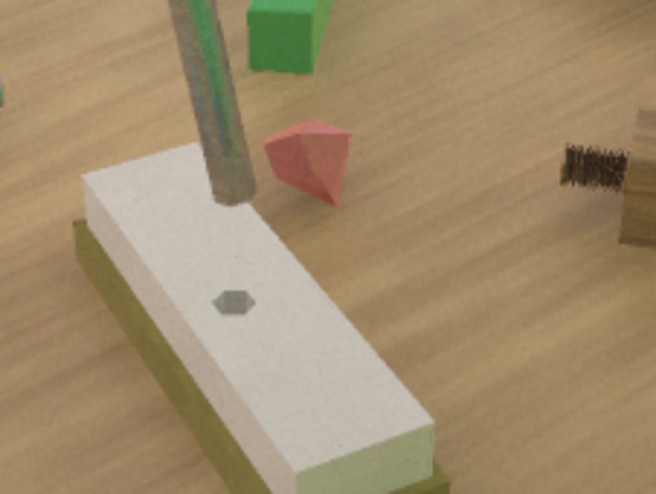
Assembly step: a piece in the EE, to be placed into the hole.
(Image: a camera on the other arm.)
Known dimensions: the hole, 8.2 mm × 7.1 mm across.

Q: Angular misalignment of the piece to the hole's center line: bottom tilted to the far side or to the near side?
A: Near side
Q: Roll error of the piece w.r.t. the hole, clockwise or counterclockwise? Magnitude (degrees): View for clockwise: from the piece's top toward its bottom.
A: 17° counterclockwise
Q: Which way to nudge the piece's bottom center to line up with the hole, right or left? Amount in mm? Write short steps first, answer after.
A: Bottom at (236, 198), hole at (233, 302)
Gap along the axis ≈ 25.0 mm
Pushed straight in, it lands at (240, 311)
Its miss has a component of 6.5 px right
Scale that way ≈ 5.52 px/mm
Offset = 6.5 / 5.52 = 1.2 mm
=> 1.2 mm left
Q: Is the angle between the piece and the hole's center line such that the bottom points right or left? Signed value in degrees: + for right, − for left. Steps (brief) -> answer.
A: Bottom at (236, 198)
30 mm back along its center line: (199, 37)
If it were straight, that would be at (231, 47)
The difference has a component of 30.9 px left
At about 6.14 px/mm, that's 30.9 / 6.14 = 5.0 mm
Its top leans asin(5.0 / 30) = 10° that way, so its bottom points right
=> 10
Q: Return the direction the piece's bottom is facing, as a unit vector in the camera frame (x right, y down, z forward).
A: [0.21, 0.89, 0.41]
